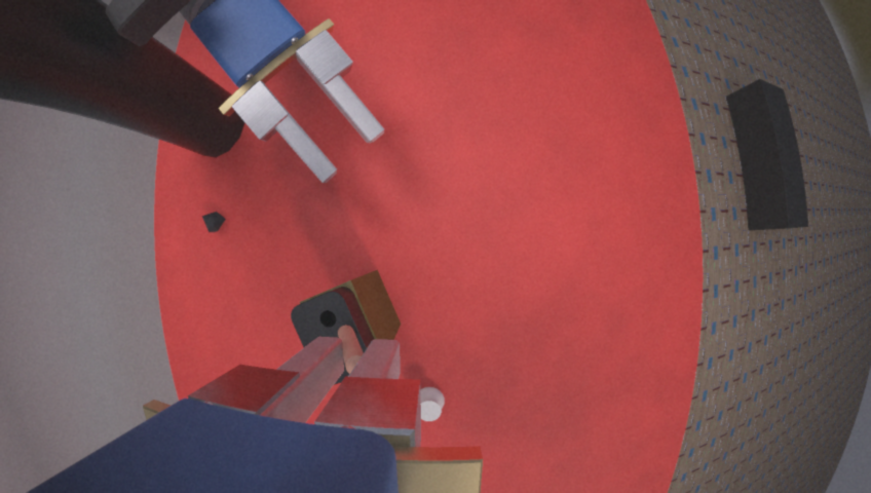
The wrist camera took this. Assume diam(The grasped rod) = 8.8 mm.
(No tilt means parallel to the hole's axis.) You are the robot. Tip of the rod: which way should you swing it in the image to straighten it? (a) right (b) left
a
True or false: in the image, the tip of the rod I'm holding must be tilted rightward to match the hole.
True
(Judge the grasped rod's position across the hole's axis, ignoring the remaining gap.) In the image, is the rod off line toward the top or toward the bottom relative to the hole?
Toward the bottom
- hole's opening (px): [328, 318]
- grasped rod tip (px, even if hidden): [345, 332]
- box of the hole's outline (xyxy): [319, 310, 336, 327]
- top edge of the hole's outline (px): [327, 310]
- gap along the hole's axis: 4 mm
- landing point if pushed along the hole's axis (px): [347, 330]
